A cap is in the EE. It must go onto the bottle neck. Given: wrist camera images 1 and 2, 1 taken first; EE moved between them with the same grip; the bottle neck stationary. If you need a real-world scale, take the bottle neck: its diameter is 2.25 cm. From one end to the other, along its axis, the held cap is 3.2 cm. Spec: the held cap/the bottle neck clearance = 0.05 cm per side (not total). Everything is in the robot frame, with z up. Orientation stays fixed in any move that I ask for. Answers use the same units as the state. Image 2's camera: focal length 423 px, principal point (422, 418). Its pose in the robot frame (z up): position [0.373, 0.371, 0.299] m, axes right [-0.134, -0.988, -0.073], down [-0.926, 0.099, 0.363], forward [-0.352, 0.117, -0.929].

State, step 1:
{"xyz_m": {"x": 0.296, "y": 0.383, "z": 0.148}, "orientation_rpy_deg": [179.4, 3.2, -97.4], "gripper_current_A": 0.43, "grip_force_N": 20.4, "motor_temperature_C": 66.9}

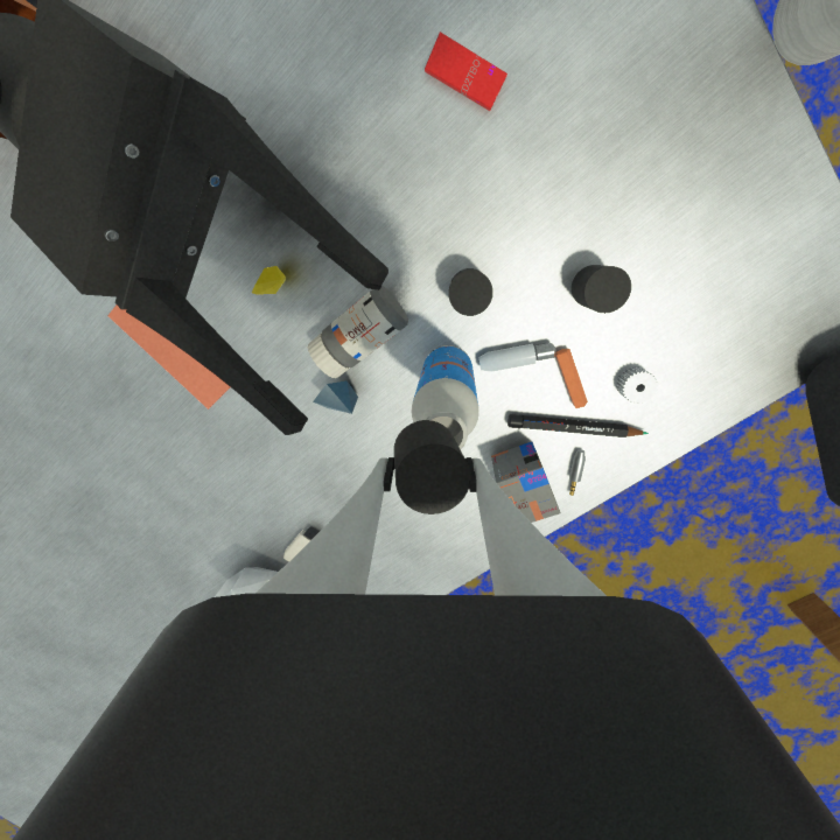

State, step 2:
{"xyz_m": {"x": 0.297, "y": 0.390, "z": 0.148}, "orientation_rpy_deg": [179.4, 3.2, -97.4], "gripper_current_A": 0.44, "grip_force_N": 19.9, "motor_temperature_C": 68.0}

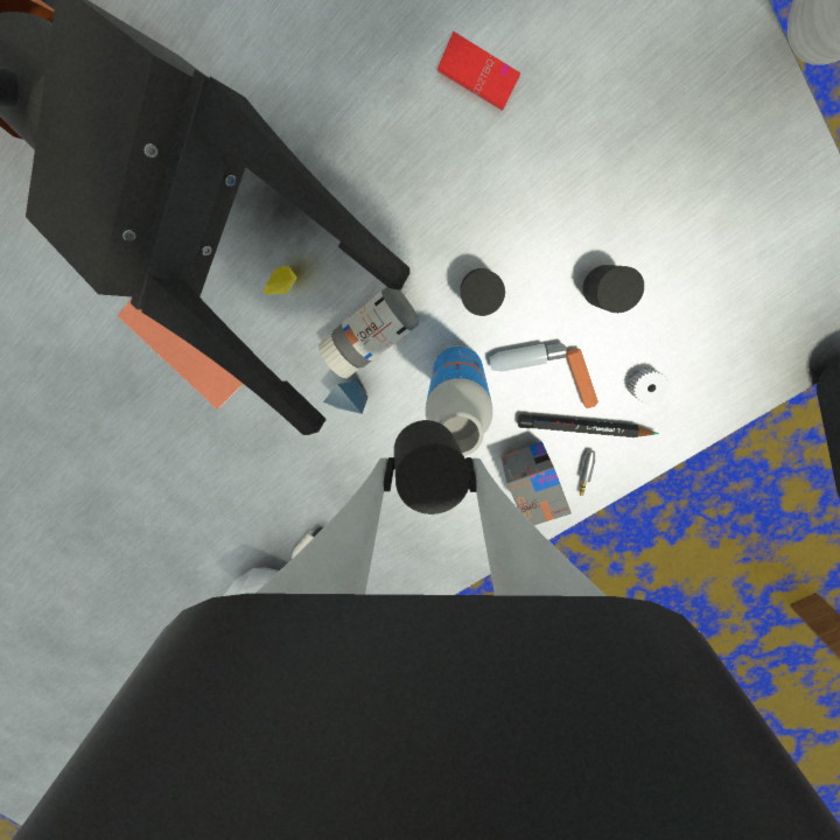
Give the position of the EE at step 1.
{"x": 0.296, "y": 0.383, "z": 0.148}
